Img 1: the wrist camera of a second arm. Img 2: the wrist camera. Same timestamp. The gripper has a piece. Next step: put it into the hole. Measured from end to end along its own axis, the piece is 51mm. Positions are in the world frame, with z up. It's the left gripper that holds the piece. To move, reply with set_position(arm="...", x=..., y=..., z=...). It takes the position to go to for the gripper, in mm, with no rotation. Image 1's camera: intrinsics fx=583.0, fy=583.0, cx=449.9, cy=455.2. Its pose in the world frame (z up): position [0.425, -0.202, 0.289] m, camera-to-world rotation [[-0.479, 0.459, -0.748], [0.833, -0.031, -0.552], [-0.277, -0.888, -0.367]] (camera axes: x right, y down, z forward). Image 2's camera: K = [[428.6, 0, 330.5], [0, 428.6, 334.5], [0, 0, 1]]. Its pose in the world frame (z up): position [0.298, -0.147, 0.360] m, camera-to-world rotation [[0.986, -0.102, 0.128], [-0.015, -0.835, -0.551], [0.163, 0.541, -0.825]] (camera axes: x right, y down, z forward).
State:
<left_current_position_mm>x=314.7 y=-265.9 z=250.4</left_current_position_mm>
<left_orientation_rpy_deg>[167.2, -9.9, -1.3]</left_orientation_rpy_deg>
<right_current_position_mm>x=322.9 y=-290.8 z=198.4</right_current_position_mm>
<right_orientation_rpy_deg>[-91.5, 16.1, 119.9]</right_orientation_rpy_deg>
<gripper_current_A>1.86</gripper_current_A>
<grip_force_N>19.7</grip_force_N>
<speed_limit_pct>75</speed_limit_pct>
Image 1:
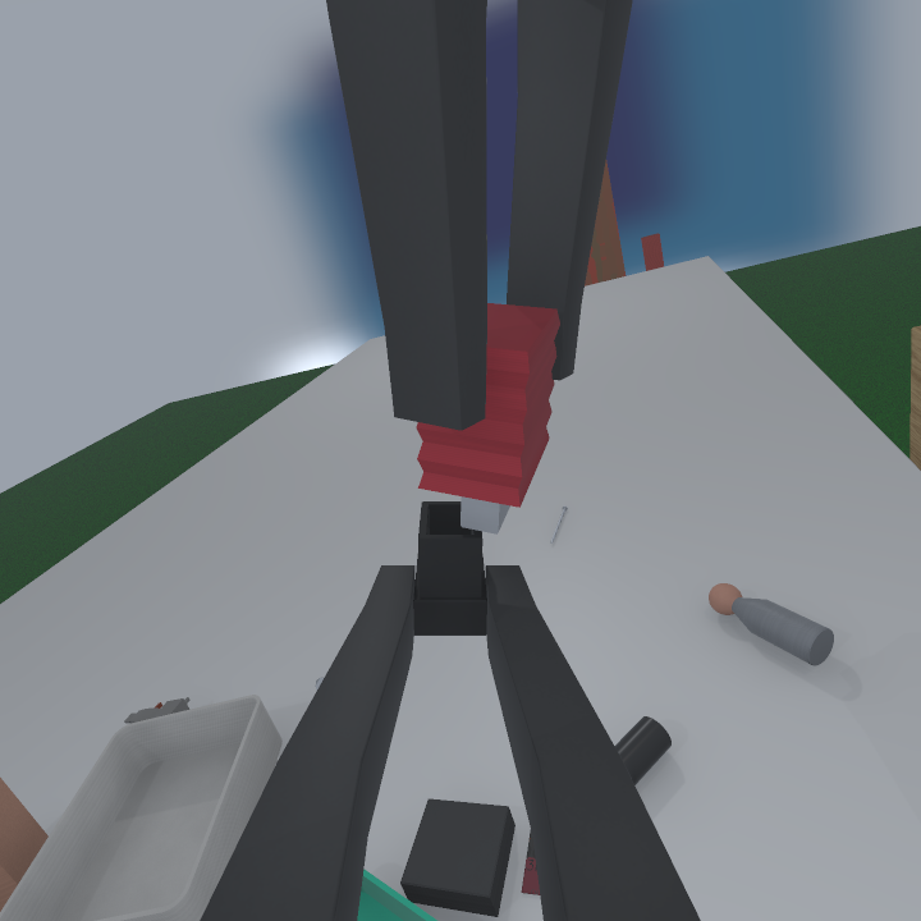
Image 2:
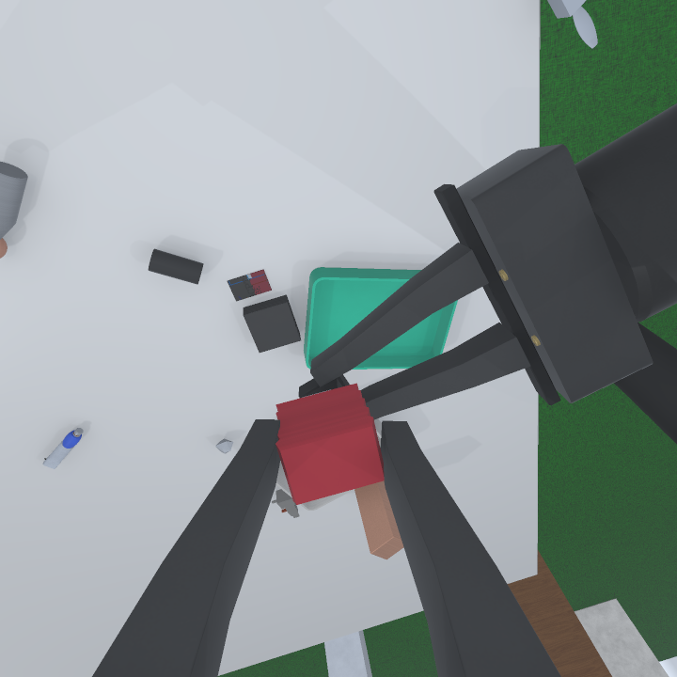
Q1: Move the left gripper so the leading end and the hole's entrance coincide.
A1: set_position(arm="left", x=318.5, y=-274.5, z=251.9)
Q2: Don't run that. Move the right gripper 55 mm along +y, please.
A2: set_position(arm="right", x=322.9, y=-235.8, z=198.4)
